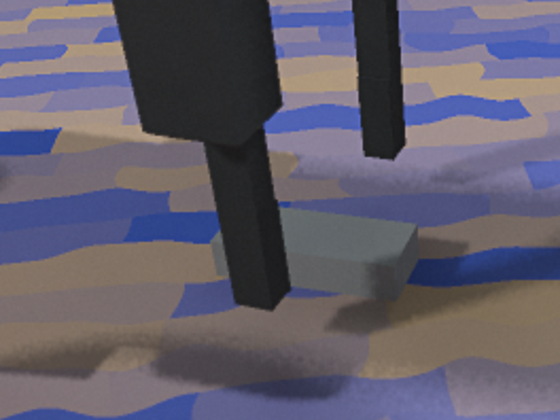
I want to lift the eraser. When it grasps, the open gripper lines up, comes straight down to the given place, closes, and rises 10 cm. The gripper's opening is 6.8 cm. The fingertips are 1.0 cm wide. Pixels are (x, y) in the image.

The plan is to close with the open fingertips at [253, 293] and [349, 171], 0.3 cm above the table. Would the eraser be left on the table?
No.
